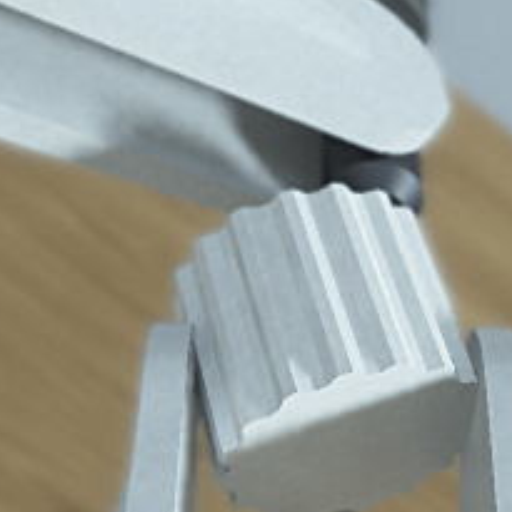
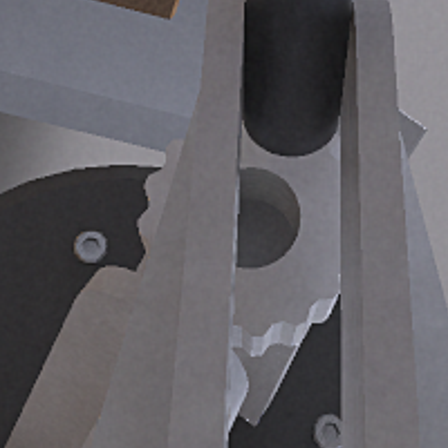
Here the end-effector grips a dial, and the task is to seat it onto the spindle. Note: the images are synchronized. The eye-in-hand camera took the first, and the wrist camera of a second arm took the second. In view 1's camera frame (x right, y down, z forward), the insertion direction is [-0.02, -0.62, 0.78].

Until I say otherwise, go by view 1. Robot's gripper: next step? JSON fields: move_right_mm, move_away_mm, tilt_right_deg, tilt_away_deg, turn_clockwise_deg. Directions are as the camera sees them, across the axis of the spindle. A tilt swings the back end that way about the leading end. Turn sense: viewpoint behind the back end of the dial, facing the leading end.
{"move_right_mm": 5.8, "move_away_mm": 0.3, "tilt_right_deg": -15, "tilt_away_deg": -10, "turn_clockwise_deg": 0}
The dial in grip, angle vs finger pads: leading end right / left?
Left
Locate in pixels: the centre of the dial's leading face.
(298, 271)
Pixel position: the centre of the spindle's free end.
(373, 214)
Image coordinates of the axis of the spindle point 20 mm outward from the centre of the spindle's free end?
(381, 409)
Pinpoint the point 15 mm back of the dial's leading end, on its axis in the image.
(354, 442)
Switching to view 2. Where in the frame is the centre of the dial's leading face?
(251, 217)
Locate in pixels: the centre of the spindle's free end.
(290, 124)
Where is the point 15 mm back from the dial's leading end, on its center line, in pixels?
(250, 248)
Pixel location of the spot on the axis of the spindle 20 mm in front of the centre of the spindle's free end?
(281, 242)
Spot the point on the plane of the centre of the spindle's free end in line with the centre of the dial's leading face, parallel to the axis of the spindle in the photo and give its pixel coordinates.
(252, 175)
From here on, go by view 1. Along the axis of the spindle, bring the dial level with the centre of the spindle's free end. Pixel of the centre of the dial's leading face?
(299, 212)
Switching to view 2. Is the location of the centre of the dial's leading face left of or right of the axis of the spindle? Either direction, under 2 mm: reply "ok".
Left
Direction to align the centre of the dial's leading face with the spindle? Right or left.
Right
